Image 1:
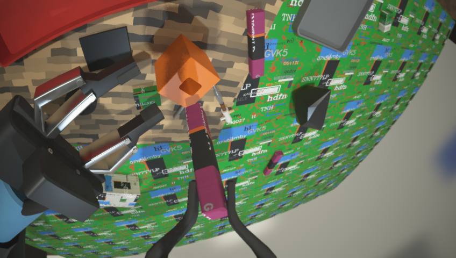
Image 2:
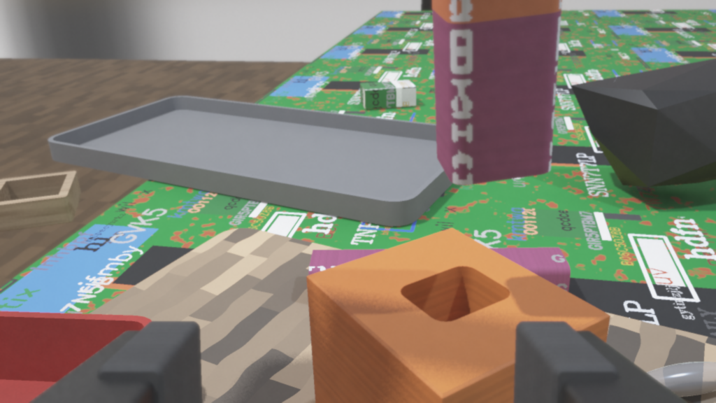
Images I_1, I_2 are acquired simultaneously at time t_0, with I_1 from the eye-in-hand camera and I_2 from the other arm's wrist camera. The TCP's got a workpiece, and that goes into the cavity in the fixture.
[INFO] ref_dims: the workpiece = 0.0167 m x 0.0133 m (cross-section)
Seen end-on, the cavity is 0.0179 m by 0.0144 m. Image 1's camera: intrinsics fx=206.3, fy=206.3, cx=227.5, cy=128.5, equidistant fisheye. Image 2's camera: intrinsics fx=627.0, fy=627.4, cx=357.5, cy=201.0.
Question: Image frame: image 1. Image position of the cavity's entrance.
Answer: [190, 86]
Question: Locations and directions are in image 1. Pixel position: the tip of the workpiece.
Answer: [195, 112]
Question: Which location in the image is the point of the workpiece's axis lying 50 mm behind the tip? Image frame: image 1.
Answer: [205, 163]
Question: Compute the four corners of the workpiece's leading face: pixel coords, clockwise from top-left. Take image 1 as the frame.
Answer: [184, 107], [199, 101], [206, 115], [191, 121]
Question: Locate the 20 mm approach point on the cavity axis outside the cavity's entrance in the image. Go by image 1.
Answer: [195, 101]
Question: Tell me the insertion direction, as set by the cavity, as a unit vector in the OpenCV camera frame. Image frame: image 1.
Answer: [-0.33, -0.73, 0.60]
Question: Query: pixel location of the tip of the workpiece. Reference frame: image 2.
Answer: [491, 162]
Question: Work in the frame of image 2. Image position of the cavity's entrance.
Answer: [454, 291]
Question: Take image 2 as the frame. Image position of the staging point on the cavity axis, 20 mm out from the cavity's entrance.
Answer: [458, 194]
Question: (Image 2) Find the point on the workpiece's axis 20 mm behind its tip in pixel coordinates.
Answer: [493, 44]
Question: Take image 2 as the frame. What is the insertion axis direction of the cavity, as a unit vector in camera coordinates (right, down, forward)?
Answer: [0.03, 0.92, 0.40]
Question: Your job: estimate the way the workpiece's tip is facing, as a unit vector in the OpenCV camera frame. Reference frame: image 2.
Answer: [0.09, 0.87, 0.49]
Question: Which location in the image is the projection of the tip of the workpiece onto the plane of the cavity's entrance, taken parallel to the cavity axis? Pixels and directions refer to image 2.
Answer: [483, 299]
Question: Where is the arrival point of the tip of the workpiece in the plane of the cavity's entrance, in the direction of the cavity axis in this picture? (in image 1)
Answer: [188, 92]
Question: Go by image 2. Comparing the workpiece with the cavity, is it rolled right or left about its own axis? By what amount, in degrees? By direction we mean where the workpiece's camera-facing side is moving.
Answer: Left, 25.2°
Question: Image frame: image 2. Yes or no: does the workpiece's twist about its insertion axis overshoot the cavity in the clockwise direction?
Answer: Yes
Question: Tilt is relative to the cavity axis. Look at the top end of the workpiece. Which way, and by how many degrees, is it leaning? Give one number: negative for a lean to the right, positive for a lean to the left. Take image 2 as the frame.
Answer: +2.4°
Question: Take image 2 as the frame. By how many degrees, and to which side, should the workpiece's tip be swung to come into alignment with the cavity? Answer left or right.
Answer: 2.4 degrees, left
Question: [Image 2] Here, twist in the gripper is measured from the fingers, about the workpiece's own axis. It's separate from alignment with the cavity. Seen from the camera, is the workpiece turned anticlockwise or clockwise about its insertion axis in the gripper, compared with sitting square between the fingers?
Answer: Anticlockwise
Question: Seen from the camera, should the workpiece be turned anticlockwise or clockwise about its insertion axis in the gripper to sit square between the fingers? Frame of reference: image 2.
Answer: Clockwise
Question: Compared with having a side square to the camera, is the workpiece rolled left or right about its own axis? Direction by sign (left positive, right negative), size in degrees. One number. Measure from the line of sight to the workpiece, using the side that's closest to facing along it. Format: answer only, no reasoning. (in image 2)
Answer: -18.1
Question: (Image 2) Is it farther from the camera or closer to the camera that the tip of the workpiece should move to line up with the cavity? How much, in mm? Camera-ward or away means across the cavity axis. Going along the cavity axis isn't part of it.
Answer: Farther, 1.8 mm
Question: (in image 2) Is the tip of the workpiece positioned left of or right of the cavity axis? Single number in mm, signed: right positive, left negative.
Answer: 5.4
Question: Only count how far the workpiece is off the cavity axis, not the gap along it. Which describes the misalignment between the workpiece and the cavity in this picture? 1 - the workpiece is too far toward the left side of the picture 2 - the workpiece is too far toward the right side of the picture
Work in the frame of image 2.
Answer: 2
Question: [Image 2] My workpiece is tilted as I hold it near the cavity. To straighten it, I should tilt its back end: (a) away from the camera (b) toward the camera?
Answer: a
